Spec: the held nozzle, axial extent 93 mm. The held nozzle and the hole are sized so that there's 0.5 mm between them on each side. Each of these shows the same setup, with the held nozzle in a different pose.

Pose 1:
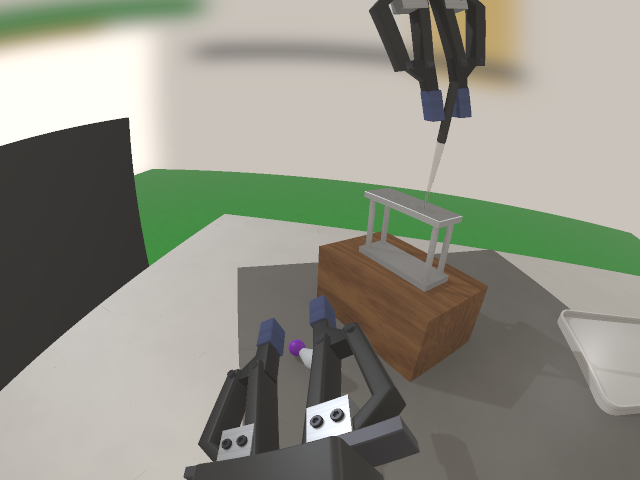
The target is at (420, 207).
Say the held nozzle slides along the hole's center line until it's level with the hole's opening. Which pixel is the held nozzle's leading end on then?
(423, 209)
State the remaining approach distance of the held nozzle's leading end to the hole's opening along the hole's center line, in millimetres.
0.2 mm

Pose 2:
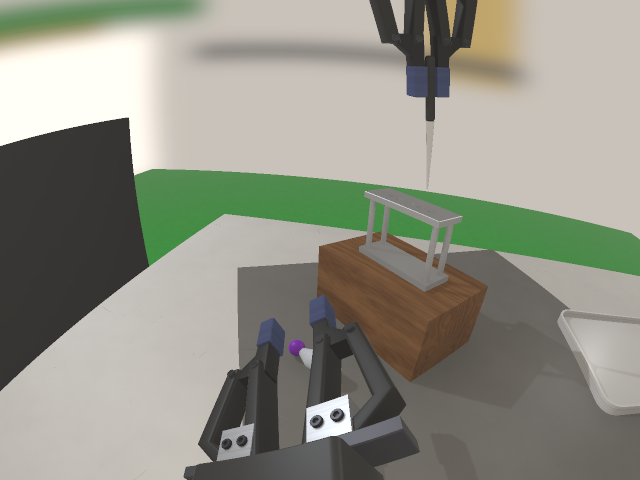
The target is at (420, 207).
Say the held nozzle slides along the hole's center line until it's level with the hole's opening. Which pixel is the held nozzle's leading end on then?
(424, 208)
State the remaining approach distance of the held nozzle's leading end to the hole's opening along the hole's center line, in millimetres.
14.3 mm
